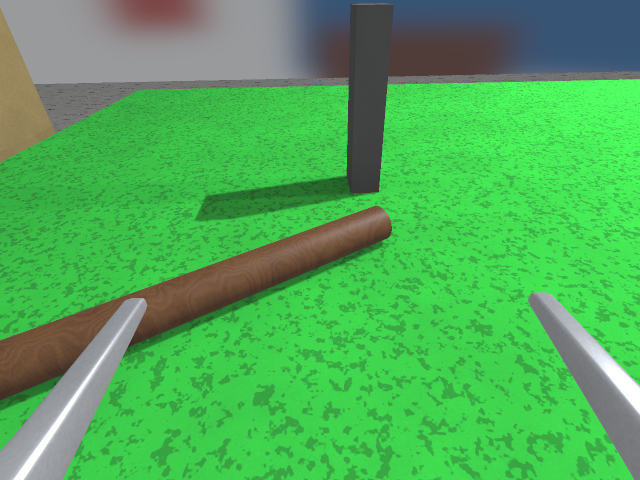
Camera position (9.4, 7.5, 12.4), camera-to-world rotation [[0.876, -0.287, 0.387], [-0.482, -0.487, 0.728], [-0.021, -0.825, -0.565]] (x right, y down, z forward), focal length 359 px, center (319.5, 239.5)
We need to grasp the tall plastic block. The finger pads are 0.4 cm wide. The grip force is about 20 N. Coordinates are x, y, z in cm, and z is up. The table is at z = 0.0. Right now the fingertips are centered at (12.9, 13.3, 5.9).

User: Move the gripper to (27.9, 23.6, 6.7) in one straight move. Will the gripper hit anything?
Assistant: No

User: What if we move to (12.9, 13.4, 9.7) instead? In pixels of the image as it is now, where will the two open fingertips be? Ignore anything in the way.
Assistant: (90, 163) and (583, 154)

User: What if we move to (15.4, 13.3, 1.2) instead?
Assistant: (259, 373) and (534, 370)

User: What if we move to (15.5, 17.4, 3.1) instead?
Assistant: (220, 268) and (457, 264)

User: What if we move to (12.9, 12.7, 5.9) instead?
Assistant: (149, 317) and (551, 312)

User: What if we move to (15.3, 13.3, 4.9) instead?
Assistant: (240, 299) and (570, 294)

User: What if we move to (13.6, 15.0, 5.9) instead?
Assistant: (163, 259) and (492, 254)

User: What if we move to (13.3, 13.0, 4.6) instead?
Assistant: (178, 337) and (534, 332)
